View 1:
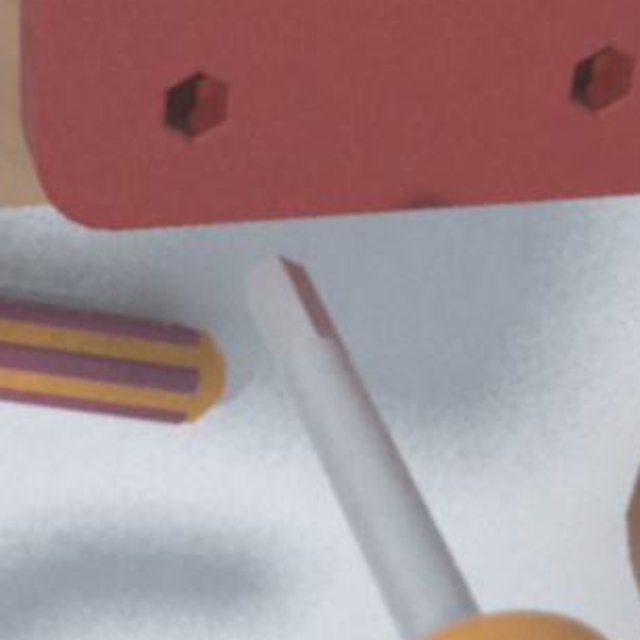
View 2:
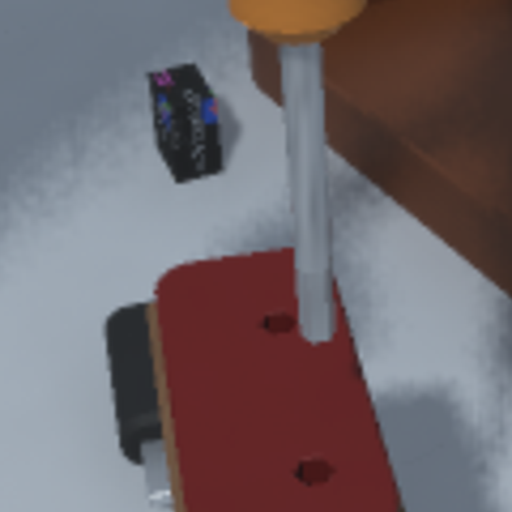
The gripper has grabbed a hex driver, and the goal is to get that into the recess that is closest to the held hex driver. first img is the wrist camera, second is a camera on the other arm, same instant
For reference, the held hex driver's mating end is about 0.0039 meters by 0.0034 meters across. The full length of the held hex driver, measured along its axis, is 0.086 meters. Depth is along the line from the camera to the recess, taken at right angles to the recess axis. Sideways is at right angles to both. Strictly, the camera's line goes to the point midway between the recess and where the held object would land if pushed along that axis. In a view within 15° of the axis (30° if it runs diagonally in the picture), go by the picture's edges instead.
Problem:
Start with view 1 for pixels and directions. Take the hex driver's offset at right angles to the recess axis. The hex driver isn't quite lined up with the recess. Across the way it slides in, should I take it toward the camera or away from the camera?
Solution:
toward

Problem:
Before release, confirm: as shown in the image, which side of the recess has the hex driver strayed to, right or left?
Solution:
Left

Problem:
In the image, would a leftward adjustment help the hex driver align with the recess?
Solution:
No
